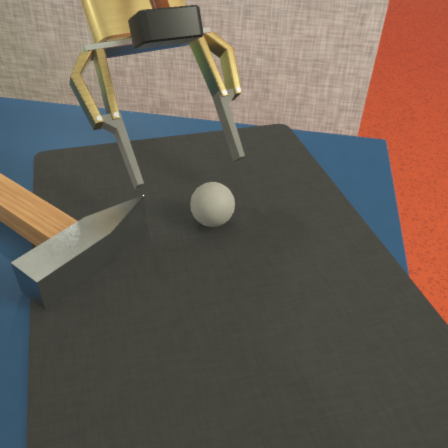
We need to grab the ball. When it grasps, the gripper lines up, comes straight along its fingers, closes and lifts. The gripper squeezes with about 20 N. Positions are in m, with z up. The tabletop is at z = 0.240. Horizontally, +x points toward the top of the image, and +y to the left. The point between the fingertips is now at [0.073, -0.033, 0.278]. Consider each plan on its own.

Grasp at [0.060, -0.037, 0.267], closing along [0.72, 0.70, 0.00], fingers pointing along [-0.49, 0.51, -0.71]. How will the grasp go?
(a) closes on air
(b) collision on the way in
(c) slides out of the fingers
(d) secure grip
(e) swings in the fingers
d

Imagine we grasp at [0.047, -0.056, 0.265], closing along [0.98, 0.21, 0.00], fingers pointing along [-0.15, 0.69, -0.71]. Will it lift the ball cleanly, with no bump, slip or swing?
Yes

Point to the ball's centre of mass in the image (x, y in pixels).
[212, 204]

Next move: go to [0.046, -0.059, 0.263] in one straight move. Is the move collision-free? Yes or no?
No

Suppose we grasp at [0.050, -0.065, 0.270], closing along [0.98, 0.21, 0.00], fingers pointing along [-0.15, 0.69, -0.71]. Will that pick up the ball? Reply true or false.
false

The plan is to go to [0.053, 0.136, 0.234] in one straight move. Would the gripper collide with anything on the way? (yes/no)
yes

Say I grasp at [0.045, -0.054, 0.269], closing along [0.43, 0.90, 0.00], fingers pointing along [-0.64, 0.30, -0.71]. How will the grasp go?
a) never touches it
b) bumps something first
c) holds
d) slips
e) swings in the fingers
c

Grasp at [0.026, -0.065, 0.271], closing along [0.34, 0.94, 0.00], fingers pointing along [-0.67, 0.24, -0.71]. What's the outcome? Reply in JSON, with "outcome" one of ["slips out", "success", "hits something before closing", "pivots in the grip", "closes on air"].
{"outcome": "slips out"}

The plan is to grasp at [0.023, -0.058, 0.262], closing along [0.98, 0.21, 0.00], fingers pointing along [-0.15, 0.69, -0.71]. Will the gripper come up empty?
No
